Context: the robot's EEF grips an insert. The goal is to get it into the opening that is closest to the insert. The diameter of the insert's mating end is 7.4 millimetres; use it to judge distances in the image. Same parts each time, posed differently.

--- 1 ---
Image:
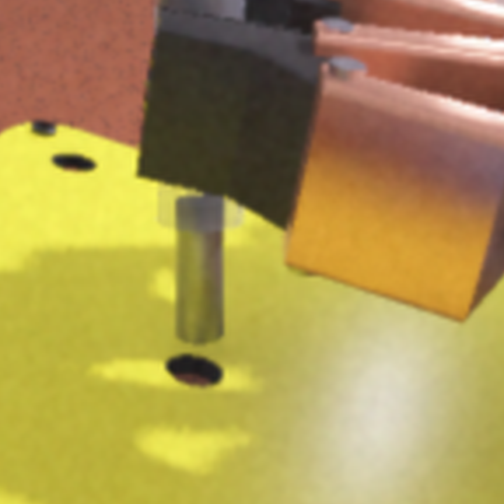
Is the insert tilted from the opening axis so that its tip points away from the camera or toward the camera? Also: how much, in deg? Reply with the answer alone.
9° toward

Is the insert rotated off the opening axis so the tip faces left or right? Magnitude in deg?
11° right

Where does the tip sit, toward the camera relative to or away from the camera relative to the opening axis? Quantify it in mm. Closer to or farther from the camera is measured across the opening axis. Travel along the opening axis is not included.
6 mm away
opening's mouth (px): (194, 370)
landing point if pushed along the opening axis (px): (195, 351)
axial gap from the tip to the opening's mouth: 3 mm

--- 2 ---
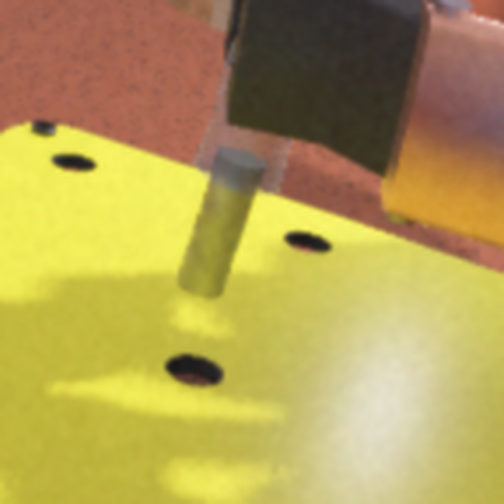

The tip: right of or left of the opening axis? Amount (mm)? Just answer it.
2 mm left

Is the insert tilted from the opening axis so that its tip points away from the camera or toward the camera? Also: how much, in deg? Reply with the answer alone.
5° toward

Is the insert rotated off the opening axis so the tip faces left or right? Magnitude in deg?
7° left

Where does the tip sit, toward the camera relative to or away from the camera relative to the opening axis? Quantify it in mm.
5 mm away
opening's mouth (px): (194, 370)
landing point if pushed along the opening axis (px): (185, 351)
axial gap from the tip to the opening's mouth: 11 mm

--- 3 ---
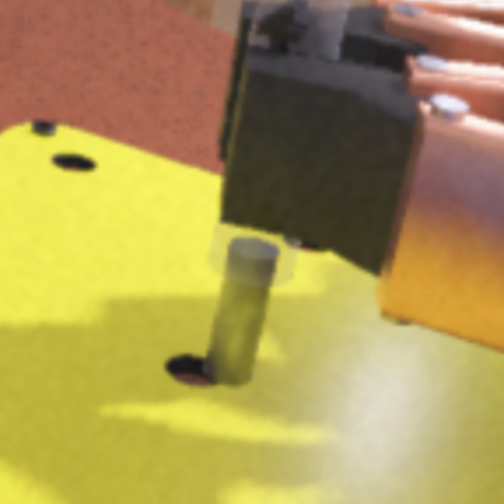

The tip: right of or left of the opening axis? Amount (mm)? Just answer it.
5 mm right

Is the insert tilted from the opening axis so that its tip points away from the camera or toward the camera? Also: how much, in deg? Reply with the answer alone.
1° toward

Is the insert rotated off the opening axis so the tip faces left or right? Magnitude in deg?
1° right
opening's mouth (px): (194, 370)
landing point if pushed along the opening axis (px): (227, 375)
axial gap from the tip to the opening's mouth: 0 mm

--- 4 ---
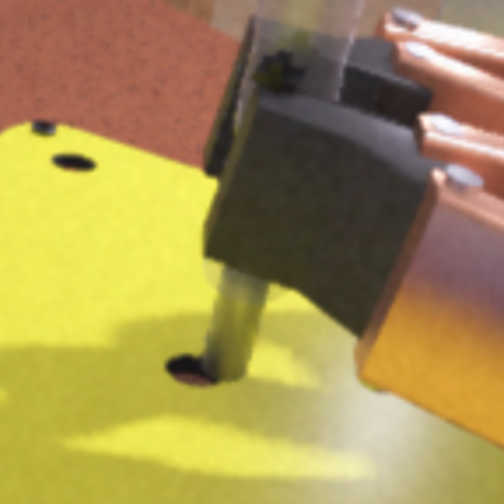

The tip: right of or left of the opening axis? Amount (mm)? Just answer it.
4 mm right

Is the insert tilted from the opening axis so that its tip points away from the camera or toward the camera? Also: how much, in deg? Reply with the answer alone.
12° away

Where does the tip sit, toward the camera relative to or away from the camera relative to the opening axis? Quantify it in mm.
1 mm away
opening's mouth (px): (194, 370)
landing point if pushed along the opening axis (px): (222, 372)
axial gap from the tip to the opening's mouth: 1 mm

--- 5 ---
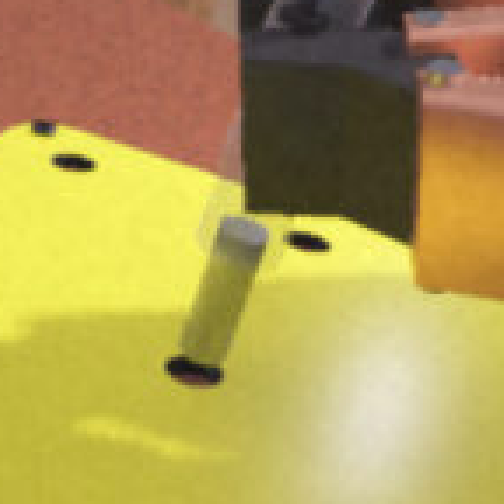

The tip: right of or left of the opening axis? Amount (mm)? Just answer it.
0 mm

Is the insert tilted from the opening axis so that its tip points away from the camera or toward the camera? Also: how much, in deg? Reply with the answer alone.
2° away

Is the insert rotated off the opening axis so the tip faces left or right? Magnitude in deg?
7° left

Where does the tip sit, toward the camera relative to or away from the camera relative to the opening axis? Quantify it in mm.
1 mm toward
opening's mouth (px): (194, 370)
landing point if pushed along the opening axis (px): (196, 375)
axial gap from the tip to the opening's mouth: 4 mm

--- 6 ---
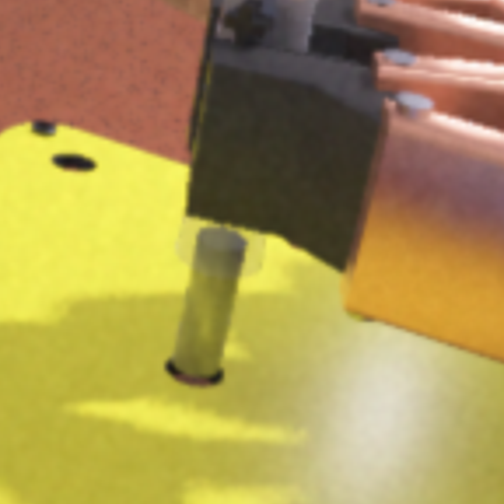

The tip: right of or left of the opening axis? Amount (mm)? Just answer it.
0 mm

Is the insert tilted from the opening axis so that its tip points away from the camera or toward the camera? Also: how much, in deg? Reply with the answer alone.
0°

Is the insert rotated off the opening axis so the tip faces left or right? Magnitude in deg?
0°

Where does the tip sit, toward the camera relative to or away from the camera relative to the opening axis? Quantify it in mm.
0 mm
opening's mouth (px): (194, 370)
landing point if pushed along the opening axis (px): (194, 370)
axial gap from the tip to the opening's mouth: 1 mm

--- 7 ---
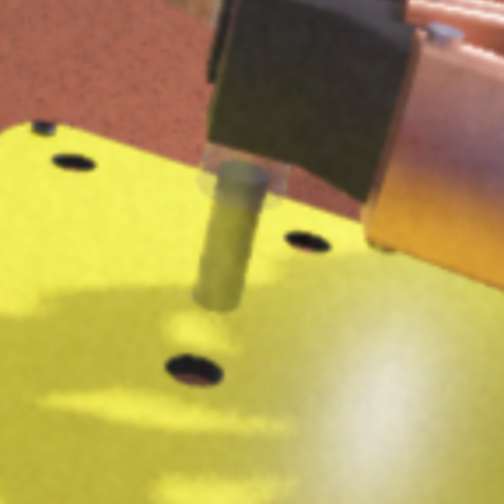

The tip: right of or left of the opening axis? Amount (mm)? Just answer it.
1 mm right

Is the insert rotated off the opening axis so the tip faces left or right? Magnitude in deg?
1° left

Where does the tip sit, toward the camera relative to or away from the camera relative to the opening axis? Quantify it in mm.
3 mm away
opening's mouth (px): (194, 370)
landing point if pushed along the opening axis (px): (202, 360)
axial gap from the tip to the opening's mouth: 10 mm

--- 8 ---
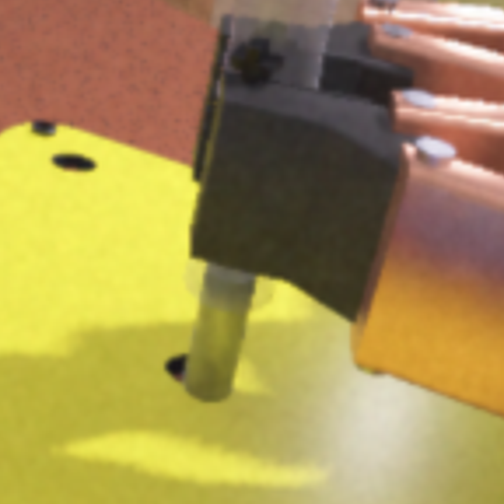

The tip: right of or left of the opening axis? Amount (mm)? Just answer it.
2 mm right

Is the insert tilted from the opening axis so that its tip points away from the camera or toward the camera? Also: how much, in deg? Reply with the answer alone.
6° away

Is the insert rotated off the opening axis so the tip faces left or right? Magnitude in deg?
0°

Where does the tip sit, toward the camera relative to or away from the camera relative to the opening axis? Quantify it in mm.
5 mm toward
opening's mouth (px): (194, 370)
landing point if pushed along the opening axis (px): (205, 392)
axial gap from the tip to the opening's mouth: 1 mm
